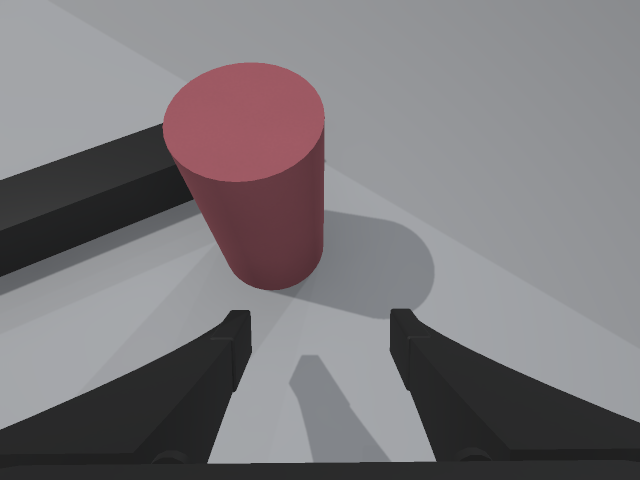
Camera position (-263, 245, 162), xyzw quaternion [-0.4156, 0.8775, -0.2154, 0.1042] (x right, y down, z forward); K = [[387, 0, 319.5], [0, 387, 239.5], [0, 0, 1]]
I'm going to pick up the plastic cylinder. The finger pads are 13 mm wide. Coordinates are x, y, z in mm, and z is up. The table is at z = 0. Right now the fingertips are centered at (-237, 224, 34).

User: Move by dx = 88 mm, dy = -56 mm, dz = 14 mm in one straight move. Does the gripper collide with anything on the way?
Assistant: Yes

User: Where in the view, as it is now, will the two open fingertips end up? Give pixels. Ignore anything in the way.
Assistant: (237, 81) and (345, 80)

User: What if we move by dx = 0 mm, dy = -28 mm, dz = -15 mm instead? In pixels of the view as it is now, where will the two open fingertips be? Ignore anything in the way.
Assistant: (316, 297) and (435, 296)

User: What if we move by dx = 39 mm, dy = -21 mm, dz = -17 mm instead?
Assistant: (246, 239) and (355, 238)
